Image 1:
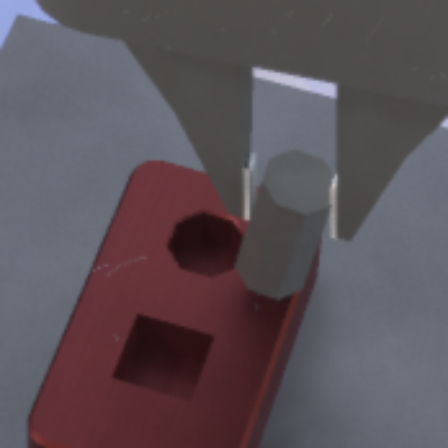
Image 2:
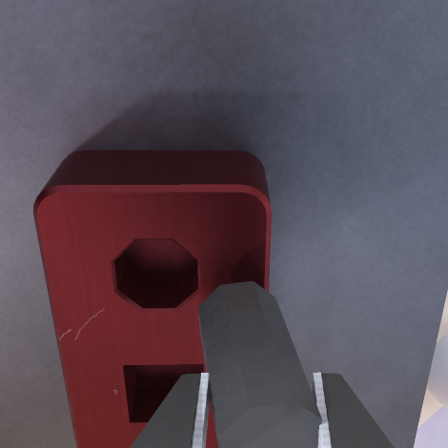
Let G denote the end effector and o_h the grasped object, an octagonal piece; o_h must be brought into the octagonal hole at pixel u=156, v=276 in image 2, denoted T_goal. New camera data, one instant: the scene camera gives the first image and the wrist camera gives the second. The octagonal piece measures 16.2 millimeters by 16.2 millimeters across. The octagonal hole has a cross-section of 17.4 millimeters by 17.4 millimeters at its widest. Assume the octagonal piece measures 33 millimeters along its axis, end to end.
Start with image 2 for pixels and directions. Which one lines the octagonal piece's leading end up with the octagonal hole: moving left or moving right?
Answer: left

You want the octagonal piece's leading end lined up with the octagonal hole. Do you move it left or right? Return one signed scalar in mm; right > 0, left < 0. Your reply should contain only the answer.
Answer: -17.5

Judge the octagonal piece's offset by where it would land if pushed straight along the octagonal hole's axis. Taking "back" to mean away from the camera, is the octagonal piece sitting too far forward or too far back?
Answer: too far back

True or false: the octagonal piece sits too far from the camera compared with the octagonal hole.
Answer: True

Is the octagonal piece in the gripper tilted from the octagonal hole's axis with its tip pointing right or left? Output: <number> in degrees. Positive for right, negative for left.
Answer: -8
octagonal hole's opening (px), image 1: [207, 242]
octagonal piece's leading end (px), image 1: [271, 266]
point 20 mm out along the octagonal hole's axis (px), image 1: [211, 188]
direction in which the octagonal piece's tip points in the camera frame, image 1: [-0.14, 0.71, 0.69]
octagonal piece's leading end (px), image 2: [237, 315]
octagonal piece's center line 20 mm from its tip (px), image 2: [255, 383]
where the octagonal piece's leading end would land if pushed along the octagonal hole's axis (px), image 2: [237, 298]
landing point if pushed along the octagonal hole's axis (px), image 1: [270, 282]

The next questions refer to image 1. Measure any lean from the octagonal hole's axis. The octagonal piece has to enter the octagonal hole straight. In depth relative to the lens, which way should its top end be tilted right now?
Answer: Away from the lens

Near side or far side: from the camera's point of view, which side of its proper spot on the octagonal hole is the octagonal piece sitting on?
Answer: Near side

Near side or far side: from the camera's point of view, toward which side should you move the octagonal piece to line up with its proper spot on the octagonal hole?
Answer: Far side

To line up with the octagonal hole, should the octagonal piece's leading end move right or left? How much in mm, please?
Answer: left, 15.3 mm

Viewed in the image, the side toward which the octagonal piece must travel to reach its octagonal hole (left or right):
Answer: Left
